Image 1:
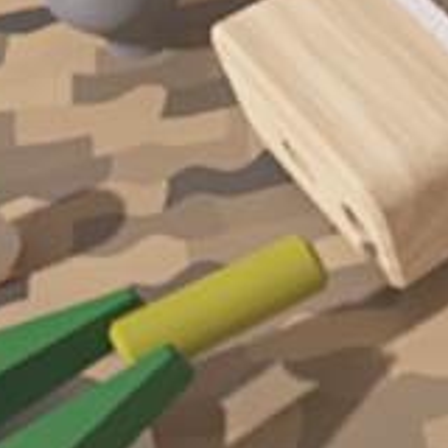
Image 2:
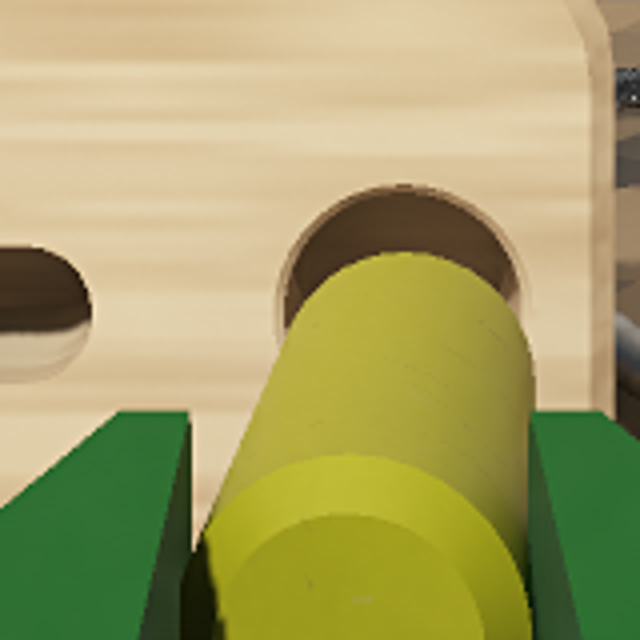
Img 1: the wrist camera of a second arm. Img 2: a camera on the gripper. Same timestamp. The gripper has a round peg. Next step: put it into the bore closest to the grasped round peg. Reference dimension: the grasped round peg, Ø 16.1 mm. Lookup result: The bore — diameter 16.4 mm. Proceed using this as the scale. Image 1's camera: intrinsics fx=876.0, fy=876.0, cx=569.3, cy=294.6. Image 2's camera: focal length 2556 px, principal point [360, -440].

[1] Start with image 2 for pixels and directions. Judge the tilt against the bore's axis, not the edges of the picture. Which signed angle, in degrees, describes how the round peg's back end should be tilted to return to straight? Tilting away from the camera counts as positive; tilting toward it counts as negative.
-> +4°
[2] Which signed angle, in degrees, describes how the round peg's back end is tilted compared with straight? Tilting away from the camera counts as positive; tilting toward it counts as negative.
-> -4°
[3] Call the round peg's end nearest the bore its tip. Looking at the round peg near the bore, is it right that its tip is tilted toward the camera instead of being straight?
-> No
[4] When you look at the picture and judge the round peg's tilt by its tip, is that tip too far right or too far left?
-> The tip is too far right.
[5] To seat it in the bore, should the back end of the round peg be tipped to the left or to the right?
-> right
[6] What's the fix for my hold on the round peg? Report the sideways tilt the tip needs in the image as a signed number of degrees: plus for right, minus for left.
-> -4°
